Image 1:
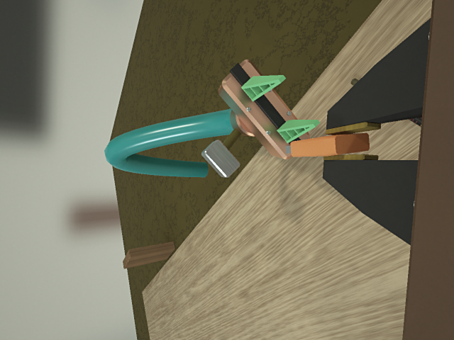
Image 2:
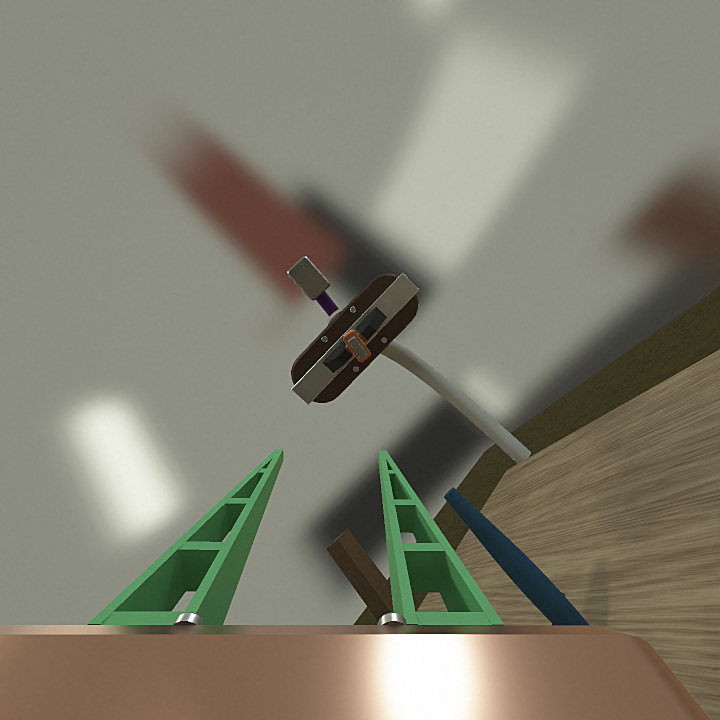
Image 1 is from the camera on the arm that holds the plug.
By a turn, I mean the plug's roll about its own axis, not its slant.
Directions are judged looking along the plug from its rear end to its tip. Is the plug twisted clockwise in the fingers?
no

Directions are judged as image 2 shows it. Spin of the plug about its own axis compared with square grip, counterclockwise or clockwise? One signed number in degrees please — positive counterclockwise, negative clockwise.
-9.7

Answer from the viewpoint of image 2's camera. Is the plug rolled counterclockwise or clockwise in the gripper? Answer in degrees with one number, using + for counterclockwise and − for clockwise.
-9.7
